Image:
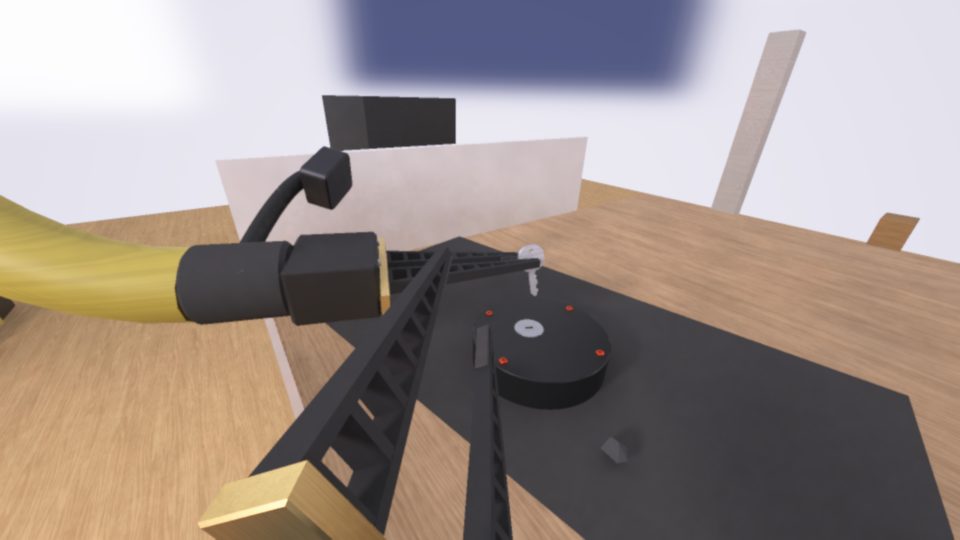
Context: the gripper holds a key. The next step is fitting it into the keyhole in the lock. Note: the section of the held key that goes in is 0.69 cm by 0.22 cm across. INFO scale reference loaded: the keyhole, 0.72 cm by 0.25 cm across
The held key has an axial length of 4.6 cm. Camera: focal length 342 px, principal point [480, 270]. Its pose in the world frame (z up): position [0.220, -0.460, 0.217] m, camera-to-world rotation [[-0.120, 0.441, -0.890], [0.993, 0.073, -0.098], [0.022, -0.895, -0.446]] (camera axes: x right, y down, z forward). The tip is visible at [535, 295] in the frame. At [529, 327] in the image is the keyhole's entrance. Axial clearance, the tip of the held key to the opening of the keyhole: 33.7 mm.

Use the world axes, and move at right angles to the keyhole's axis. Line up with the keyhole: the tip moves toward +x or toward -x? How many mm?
+x, 1.8 mm
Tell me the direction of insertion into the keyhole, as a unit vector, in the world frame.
[0.00, 0.00, -1.00]
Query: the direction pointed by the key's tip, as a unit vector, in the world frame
[0.08, 0.18, -0.98]
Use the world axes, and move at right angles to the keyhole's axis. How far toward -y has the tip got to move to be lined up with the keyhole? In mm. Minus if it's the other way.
+2.3
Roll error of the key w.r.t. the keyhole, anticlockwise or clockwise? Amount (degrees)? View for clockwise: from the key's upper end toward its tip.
Can't tell exactly from this view: probably between 31° clockwise and 22° anticlockwise. A closer look or another angle would help.
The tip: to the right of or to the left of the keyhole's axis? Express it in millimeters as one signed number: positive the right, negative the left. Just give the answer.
+2.2
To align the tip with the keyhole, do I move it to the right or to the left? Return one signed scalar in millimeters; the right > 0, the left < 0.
-2.2
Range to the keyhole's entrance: 32.3 cm
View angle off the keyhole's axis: 55°
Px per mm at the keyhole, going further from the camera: 0.6
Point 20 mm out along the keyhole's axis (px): [531, 309]
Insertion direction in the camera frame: [-0.02, 0.89, 0.45]
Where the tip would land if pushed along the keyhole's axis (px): [531, 326]
